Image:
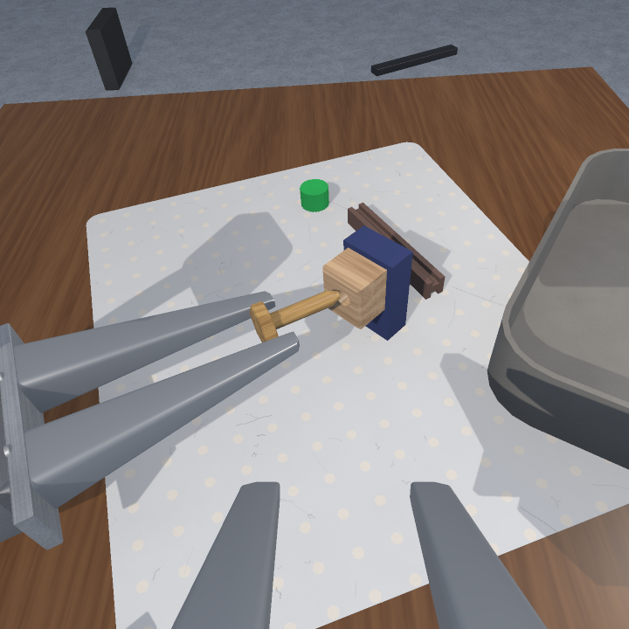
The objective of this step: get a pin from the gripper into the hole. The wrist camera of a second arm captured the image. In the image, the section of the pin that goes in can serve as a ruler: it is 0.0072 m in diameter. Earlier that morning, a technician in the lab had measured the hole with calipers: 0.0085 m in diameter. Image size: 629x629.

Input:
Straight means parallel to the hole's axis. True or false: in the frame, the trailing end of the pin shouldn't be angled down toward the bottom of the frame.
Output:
False

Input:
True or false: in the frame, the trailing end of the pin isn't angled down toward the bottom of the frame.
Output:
True

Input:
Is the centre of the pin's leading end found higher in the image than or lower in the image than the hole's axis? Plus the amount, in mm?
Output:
higher, 3 mm

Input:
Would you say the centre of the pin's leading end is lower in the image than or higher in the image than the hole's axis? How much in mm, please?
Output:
higher, 3 mm

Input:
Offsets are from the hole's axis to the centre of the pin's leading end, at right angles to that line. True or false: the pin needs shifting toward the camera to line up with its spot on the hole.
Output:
False

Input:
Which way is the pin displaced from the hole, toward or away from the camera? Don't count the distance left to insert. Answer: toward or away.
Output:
toward

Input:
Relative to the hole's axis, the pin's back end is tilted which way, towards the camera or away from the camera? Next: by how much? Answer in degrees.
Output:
away, 12 degrees

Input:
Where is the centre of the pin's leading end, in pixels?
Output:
[338, 294]

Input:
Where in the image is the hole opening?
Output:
[342, 298]

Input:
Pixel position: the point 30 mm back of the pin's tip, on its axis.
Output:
[273, 321]

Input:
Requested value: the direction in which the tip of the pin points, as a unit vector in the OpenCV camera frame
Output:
[0.90, -0.37, 0.24]

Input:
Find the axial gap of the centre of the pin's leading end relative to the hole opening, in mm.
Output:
3 mm

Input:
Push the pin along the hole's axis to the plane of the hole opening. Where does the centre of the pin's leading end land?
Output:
[342, 291]

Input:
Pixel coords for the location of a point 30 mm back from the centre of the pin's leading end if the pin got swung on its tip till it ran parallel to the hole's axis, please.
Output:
[287, 334]

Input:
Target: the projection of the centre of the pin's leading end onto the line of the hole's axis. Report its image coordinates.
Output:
[338, 302]
